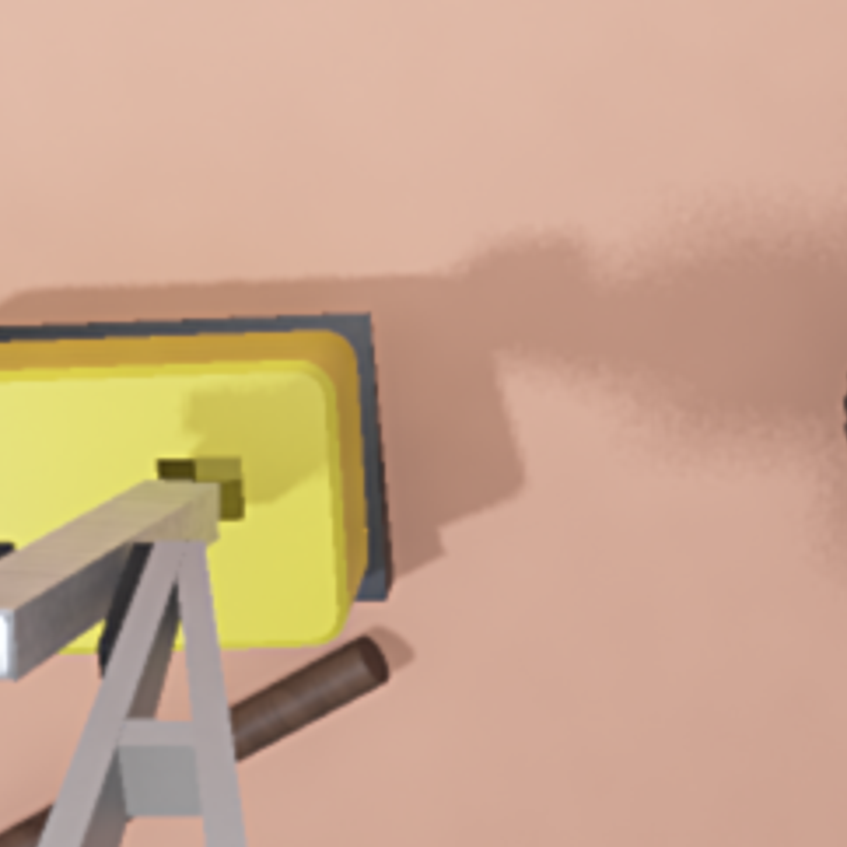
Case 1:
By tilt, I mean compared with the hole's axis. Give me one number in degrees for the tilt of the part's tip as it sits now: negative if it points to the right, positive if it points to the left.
-12°
